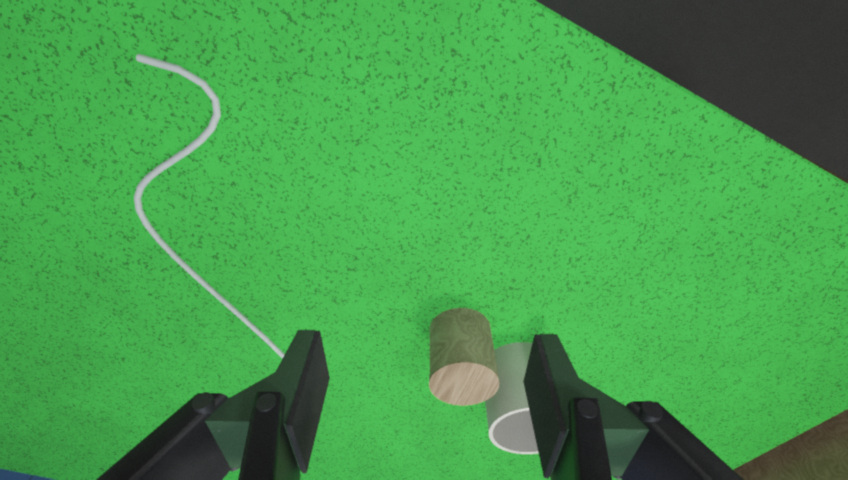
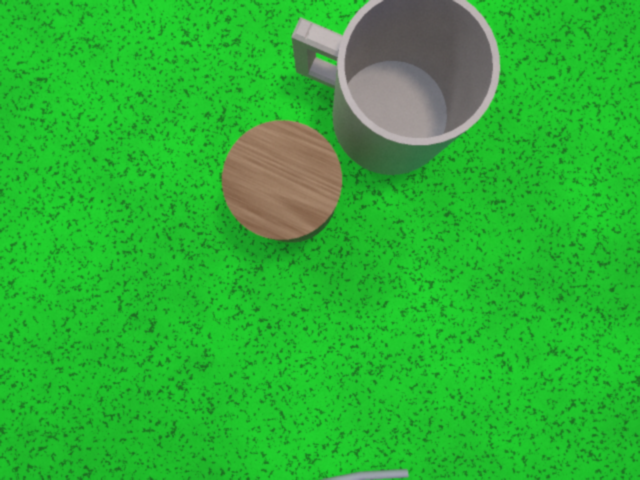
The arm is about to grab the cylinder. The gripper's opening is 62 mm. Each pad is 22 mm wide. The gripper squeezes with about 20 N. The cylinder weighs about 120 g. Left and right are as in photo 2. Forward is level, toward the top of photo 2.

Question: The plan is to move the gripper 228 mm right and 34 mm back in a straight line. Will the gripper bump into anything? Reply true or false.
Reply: false
